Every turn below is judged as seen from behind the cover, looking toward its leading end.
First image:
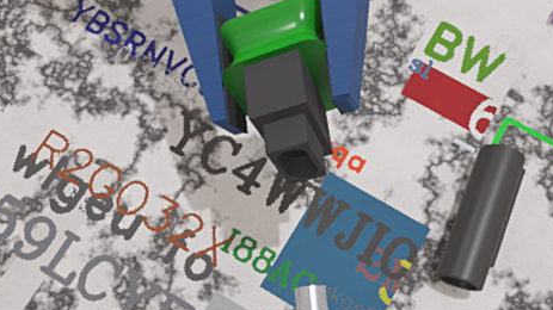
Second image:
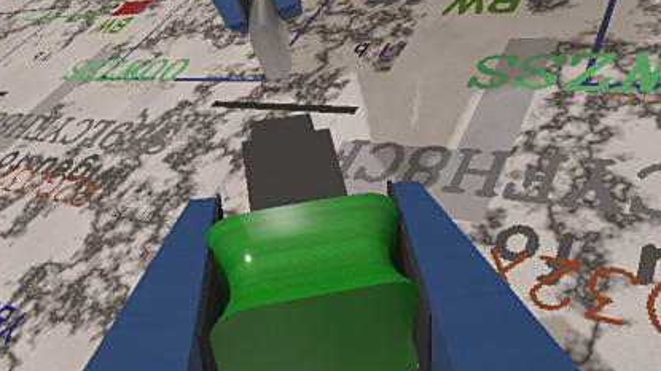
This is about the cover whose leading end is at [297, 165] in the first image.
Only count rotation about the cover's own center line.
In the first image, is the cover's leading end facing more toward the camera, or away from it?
toward

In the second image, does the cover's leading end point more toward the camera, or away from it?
away
